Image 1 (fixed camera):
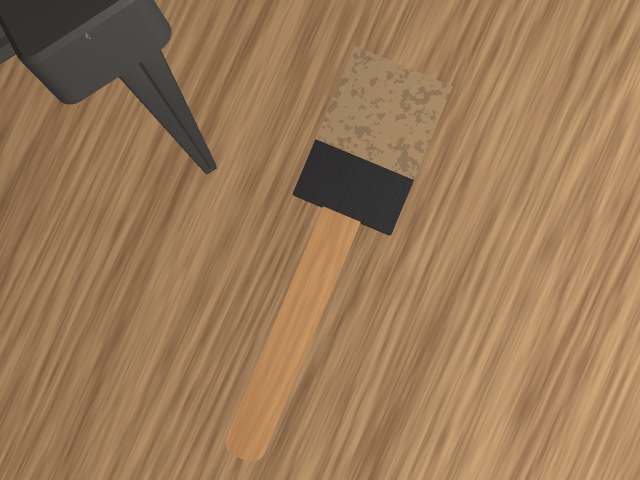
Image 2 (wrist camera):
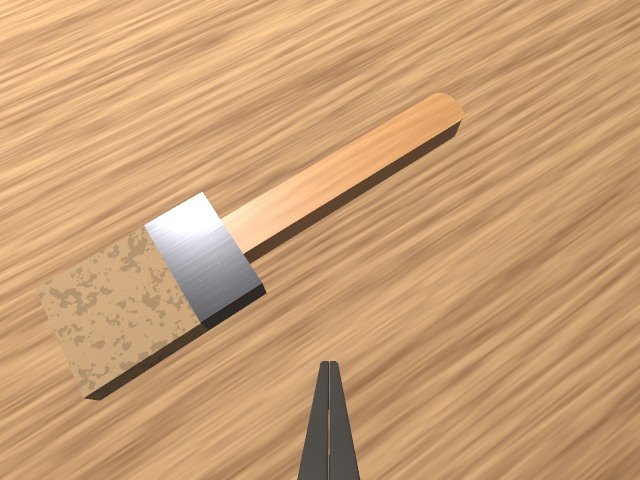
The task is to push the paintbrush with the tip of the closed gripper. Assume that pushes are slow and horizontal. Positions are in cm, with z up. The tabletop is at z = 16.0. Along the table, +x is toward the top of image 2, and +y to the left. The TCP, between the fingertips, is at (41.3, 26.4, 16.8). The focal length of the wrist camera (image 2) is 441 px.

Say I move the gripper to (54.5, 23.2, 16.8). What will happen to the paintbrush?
It slides, and turns counterclockwise by about 15° (seen from above).

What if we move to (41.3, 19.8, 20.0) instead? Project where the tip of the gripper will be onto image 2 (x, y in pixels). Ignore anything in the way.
(563, 349)

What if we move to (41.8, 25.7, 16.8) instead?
(349, 352)

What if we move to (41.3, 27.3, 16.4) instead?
(303, 367)
